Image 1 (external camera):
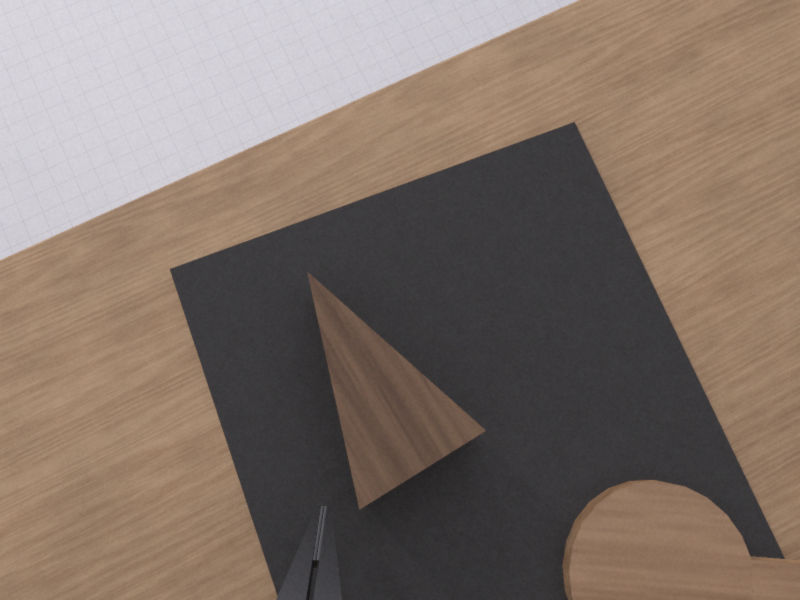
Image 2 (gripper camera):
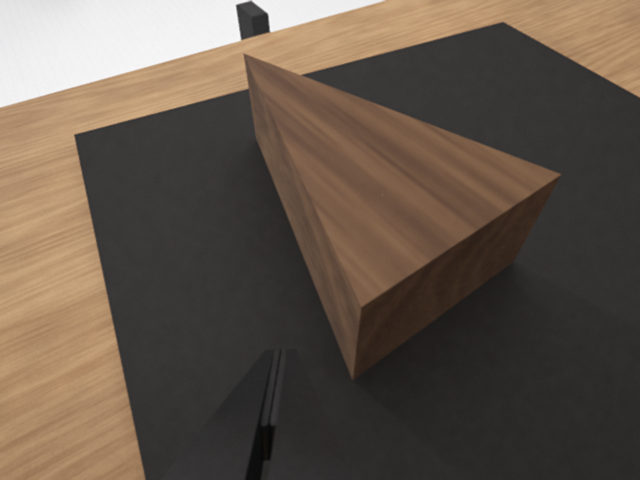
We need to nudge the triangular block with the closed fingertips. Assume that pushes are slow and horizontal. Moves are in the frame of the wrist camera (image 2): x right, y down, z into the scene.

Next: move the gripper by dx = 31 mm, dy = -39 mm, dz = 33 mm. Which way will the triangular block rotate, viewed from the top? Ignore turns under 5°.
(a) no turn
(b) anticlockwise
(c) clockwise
b
